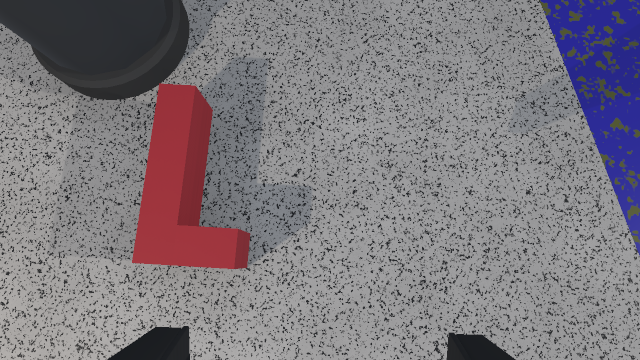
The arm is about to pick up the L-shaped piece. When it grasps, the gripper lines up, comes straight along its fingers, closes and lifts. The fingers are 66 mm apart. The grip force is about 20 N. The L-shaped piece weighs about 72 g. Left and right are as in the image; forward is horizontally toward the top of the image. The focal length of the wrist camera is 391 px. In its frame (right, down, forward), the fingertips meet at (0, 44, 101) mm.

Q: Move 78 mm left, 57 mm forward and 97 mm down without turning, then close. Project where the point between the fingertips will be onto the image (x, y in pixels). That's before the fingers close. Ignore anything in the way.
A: (172, 194)

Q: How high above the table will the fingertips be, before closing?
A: 21 mm

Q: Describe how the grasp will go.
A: It's held firmly, and lifts cleanly.

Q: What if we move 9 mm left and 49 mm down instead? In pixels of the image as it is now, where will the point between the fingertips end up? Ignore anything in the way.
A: (294, 321)

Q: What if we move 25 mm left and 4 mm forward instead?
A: (221, 332)

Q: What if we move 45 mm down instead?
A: (318, 323)

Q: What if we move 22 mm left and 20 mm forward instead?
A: (236, 270)
